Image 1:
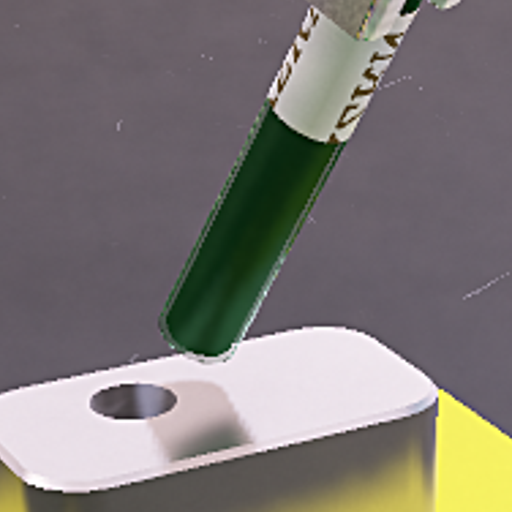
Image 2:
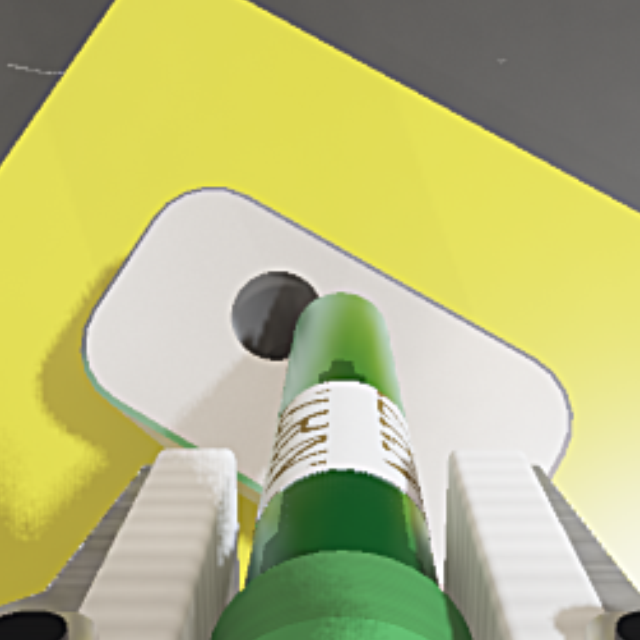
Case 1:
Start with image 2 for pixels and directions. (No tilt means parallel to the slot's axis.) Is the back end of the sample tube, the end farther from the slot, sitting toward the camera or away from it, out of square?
Toward the camera
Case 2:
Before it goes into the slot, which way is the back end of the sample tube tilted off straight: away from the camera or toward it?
The back end is tilted 28° toward the camera.
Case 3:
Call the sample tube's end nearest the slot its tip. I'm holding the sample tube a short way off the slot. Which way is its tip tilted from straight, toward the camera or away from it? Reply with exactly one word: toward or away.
away
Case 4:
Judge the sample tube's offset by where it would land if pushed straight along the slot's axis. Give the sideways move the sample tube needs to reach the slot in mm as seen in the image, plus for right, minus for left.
-9.6 mm
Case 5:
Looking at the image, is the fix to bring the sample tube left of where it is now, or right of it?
The fix is to bring it left.
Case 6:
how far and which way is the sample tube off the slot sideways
9.6 mm right
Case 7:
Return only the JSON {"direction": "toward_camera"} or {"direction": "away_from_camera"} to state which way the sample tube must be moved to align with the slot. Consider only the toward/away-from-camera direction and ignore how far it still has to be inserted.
{"direction": "away_from_camera"}
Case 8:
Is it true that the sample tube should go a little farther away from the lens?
Yes
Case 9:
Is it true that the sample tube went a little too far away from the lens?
No
